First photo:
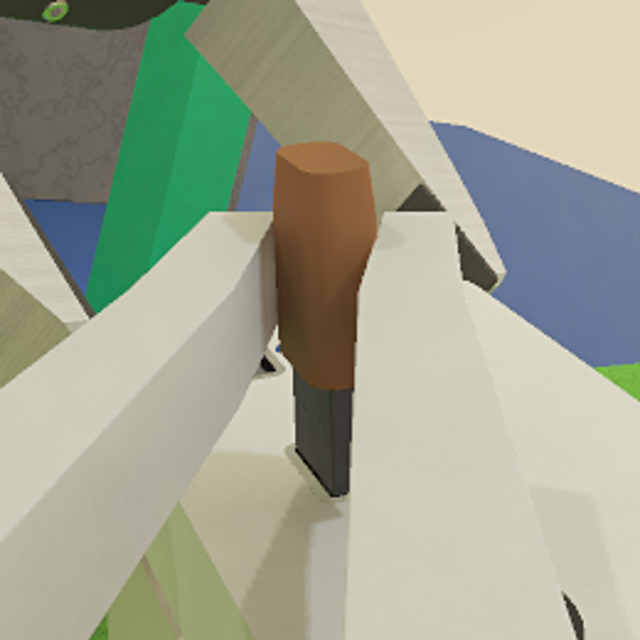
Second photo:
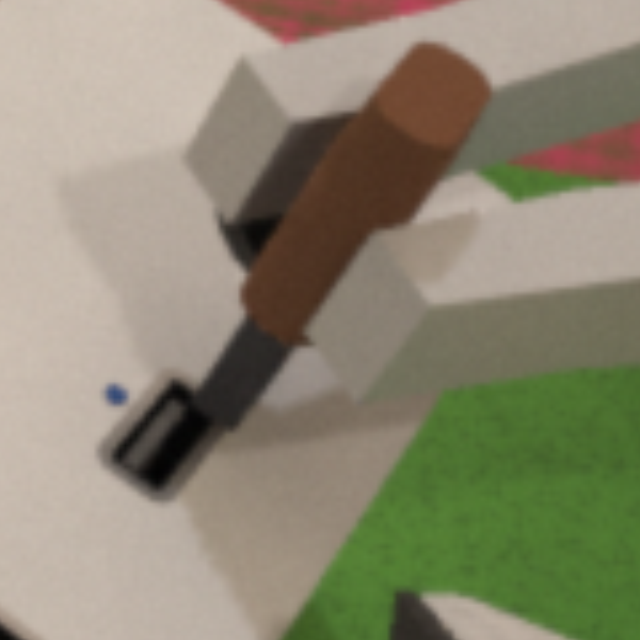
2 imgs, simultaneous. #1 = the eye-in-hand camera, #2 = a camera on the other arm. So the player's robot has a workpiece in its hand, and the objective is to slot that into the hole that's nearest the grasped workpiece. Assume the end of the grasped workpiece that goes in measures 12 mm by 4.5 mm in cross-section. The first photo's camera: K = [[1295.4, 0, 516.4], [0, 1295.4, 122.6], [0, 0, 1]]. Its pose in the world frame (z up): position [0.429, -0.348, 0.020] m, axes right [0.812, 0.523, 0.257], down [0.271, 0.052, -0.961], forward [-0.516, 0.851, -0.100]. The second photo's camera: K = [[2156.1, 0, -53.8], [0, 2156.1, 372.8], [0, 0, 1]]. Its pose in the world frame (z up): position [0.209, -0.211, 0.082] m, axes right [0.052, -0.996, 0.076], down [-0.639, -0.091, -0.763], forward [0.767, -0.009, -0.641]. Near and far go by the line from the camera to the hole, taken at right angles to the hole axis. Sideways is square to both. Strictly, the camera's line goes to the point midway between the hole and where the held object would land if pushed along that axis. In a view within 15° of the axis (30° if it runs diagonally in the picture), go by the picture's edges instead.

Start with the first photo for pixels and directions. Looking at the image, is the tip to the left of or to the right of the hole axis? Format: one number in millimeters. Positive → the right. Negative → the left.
0.0
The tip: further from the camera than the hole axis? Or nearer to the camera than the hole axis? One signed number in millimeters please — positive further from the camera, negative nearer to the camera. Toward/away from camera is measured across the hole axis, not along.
-6.7
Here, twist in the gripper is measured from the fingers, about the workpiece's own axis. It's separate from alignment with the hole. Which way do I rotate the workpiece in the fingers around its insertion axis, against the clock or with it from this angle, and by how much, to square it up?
With the clock, 29°
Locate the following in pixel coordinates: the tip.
[333, 466]
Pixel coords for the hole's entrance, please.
[333, 467]
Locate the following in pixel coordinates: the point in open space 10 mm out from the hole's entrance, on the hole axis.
[331, 386]
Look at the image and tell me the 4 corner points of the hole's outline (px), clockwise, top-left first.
[292, 448], [335, 438], [376, 487], [331, 499]
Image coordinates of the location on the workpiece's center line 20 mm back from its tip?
[326, 292]
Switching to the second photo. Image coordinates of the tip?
[239, 381]
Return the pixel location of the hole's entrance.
[167, 433]
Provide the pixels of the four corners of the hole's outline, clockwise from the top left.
[174, 376], [223, 411], [159, 494], [107, 457]
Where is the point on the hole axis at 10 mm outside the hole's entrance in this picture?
[214, 359]
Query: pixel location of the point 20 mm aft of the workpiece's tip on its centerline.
[344, 225]
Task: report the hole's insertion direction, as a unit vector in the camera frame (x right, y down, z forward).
[-0.32, 0.62, 0.71]
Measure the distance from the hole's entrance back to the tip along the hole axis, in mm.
3.9 mm
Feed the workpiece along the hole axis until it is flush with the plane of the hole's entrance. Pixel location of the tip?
[220, 409]
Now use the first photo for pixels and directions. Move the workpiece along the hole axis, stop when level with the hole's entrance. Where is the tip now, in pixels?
[334, 498]
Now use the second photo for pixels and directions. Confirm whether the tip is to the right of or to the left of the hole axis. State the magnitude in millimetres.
Right, 2.7 mm
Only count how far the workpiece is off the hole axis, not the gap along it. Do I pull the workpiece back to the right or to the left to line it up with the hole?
left
